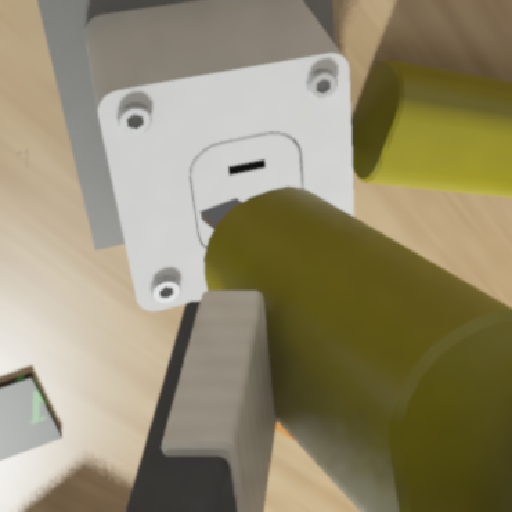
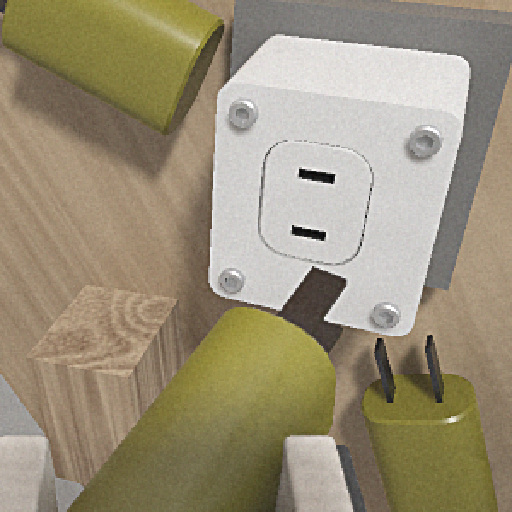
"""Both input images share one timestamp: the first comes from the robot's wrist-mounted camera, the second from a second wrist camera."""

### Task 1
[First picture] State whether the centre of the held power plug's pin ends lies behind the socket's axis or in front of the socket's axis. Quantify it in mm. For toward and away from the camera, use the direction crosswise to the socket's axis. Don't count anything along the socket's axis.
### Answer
7.9 mm in front

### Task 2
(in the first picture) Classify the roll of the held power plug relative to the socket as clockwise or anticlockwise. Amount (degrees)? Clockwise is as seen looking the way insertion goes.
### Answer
1 deg anticlockwise

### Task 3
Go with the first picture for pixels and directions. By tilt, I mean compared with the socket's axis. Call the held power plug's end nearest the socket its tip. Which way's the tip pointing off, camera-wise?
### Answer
Away from the camera.

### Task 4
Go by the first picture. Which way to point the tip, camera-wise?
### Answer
Toward the camera.
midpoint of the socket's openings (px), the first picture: [250, 195]
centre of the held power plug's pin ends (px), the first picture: [225, 243]
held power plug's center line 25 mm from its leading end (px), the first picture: [299, 303]
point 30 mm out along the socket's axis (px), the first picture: [292, 300]
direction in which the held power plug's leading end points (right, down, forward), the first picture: [-0.57, -0.19, 0.79]
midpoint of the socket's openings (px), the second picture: [312, 205]
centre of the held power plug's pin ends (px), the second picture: [329, 299]
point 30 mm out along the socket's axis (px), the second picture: [272, 289]
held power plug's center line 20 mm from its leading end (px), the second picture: [272, 380]
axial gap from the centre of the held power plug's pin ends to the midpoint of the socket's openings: 20.1 mm
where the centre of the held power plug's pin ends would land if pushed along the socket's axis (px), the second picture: [349, 242]
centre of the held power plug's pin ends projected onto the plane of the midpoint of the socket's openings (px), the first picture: [202, 175]
